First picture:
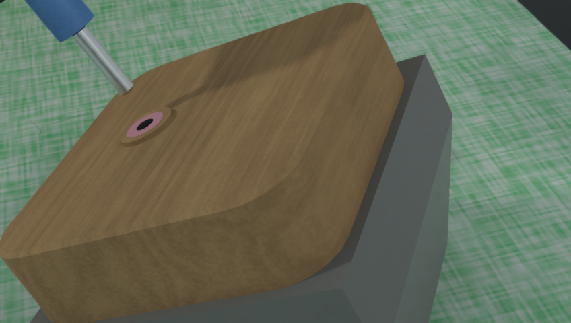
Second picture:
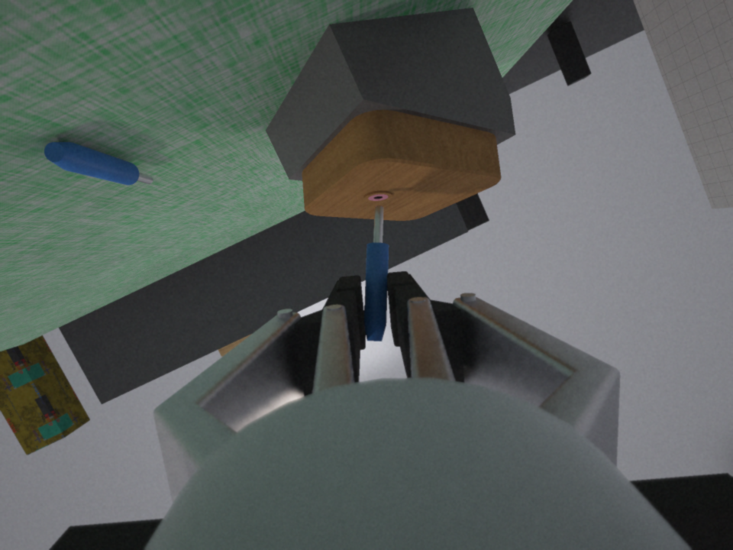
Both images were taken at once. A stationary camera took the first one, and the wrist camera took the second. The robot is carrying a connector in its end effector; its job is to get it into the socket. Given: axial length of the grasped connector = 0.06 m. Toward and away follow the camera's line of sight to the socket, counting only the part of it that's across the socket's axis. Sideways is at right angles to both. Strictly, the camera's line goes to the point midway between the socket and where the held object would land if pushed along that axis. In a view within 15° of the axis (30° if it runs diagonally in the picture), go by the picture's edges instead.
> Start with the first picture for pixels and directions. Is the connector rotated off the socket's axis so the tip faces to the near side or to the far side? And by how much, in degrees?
near side, 5 deg

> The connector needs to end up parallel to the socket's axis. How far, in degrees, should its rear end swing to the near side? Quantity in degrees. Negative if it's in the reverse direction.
5

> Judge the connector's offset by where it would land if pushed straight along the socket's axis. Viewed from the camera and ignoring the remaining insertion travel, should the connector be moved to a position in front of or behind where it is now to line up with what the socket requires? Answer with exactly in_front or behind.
in_front

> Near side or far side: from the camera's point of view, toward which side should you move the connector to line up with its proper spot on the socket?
Near side

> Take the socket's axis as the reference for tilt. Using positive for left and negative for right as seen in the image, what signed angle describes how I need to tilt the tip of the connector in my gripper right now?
7°

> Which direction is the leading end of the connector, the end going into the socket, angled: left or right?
right

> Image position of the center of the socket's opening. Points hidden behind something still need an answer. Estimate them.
(144, 124)

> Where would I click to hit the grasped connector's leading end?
(128, 91)

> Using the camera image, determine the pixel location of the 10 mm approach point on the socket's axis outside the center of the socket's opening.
(121, 88)

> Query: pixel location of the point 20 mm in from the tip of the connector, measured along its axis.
(70, 21)

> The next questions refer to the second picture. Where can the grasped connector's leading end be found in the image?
(379, 206)

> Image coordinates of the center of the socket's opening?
(378, 197)

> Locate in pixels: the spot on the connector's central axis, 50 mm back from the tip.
(375, 318)

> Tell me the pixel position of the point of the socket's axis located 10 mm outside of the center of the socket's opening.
(380, 218)

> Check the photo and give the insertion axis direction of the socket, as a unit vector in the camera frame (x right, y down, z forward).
[-0.09, -0.99, 0.12]

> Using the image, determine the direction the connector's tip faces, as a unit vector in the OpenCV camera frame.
[0.04, -0.98, 0.18]

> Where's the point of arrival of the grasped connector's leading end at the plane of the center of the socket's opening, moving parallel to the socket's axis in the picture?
(377, 192)

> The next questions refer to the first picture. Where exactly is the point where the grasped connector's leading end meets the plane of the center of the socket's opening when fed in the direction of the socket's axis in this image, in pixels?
(142, 113)
